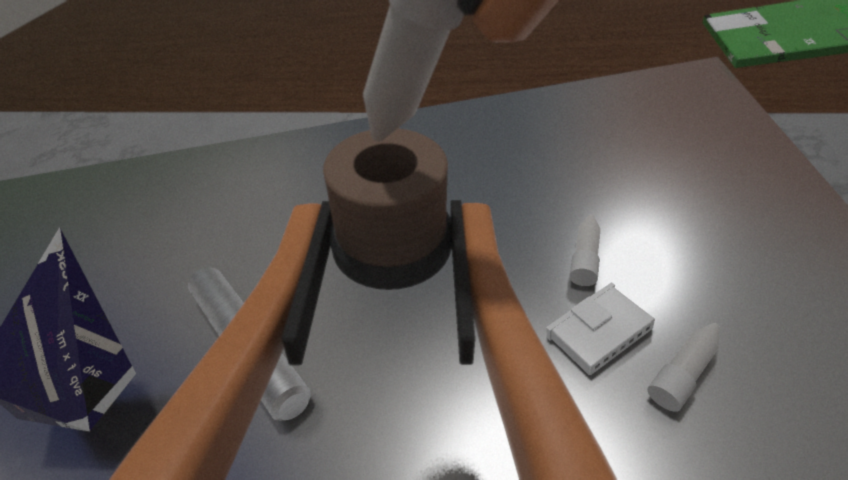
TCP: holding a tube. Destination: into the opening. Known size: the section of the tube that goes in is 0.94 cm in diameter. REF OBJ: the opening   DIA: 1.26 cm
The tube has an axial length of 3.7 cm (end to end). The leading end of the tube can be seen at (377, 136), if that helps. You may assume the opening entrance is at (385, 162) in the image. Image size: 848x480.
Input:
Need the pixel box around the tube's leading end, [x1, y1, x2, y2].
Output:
[371, 132, 383, 141]
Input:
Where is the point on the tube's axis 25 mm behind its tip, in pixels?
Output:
(422, 13)
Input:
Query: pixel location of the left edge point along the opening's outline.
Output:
(353, 164)
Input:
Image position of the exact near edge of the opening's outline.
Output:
(387, 183)
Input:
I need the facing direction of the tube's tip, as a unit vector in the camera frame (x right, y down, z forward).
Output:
[-0.33, 0.56, 0.76]
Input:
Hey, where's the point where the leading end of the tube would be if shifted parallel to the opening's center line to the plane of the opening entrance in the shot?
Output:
(380, 166)
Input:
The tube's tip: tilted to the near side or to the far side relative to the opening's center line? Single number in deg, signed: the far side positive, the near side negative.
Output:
+9.0
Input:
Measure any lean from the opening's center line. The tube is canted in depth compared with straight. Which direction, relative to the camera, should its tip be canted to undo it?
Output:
Toward the camera
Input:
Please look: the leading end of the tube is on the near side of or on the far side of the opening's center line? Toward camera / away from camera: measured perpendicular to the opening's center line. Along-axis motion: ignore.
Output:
near side
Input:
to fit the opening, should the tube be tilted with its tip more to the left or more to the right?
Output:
right
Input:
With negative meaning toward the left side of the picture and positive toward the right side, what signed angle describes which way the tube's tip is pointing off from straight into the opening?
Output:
-19.0°
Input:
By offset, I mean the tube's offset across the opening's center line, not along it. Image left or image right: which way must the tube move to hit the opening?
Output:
Image right
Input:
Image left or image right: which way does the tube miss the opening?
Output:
Image left
